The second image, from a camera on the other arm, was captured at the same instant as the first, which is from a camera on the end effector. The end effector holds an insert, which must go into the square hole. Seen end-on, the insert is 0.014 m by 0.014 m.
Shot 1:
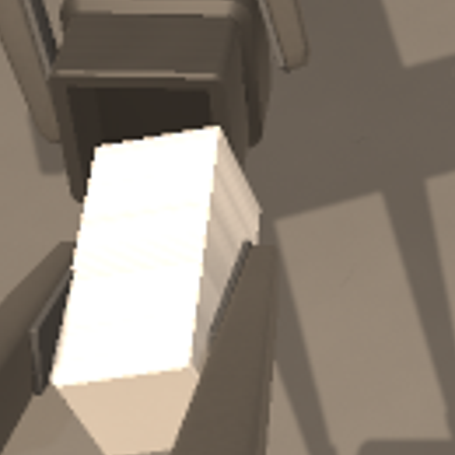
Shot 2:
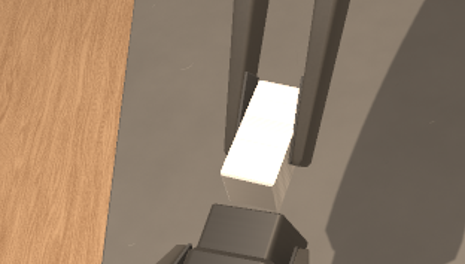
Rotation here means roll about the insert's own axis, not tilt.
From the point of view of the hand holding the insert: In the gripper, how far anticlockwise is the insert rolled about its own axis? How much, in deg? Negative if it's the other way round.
13
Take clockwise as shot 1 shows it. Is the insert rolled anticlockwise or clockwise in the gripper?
Anticlockwise
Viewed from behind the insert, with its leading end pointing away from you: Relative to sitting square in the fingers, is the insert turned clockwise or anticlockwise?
Anticlockwise
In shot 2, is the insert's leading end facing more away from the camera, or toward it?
Toward
